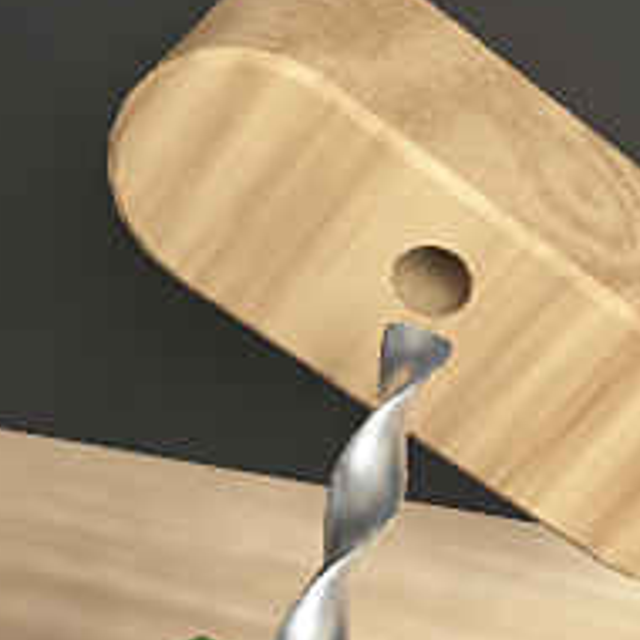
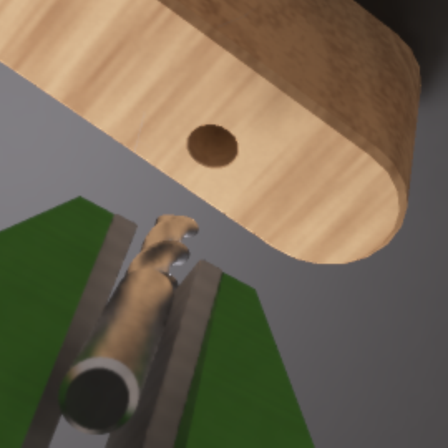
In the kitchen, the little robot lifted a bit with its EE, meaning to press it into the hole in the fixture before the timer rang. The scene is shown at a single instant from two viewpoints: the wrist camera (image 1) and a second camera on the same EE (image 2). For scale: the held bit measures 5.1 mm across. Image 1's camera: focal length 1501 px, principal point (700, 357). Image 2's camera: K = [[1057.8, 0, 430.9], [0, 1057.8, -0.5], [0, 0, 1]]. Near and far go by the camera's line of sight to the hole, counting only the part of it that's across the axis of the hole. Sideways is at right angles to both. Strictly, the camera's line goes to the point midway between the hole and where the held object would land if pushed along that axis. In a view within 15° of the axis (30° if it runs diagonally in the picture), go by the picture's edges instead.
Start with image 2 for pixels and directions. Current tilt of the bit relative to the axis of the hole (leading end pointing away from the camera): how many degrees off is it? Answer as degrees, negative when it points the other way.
29
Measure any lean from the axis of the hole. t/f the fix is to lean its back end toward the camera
false
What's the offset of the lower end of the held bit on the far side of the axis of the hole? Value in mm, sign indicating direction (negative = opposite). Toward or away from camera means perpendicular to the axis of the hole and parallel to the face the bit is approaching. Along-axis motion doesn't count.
2.5
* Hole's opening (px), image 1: (431, 283)
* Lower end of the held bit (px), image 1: (420, 336)
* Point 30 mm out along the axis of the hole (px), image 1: (363, 491)
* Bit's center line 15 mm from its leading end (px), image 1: (357, 517)
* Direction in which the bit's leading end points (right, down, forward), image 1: [0.18, -0.82, 0.55]
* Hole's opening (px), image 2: (212, 146)
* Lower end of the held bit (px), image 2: (177, 225)
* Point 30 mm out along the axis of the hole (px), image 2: (144, 313)
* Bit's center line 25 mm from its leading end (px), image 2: (152, 279)
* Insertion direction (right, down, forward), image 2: [0.05, -0.45, 0.89]
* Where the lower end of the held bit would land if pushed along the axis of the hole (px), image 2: (204, 160)
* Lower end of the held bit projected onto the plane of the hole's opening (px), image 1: (444, 258)
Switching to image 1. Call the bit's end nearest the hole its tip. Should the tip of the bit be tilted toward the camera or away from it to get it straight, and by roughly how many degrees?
Away from the camera, 29°
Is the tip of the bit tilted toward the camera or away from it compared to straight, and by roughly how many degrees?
Toward the camera, 29°
